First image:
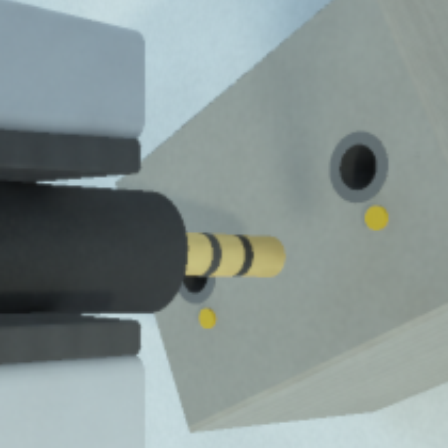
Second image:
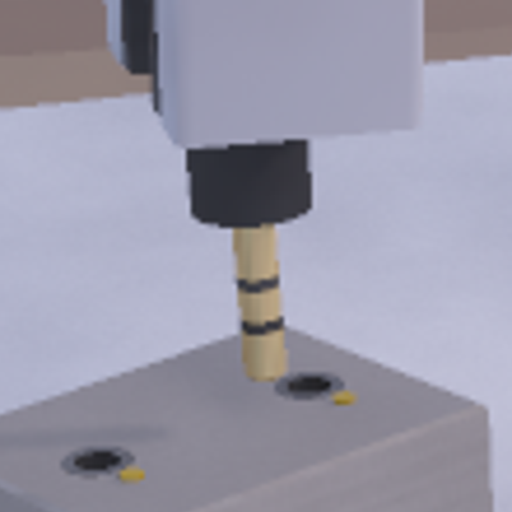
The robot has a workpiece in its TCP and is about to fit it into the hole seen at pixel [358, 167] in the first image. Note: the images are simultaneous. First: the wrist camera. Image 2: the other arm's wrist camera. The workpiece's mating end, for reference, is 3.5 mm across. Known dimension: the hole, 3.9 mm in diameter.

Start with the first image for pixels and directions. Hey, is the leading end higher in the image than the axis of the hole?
No
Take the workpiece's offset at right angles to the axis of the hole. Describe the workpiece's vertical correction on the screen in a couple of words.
Move it up
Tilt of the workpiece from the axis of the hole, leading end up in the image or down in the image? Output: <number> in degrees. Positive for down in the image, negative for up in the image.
2
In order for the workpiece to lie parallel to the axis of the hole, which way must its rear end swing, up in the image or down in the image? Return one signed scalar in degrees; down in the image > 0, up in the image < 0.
2
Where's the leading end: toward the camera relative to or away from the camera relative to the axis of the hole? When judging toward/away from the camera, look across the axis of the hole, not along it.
Away
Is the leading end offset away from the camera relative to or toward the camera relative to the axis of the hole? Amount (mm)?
Away, 4.8 mm
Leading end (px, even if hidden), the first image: (274, 256)
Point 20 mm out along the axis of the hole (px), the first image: (174, 157)
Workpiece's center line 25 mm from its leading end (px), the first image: (30, 248)
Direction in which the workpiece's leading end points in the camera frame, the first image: [0.87, 0.03, 0.50]
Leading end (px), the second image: (265, 377)
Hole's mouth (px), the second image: (309, 386)
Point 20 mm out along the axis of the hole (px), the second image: (293, 153)
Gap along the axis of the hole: 4.4 mm
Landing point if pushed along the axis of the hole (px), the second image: (269, 427)
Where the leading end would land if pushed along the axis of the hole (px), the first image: (310, 256)
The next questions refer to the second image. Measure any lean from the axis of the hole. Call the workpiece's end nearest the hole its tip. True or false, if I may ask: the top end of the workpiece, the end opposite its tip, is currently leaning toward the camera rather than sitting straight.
False
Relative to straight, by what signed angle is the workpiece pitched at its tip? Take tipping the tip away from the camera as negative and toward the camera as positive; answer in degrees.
+2°
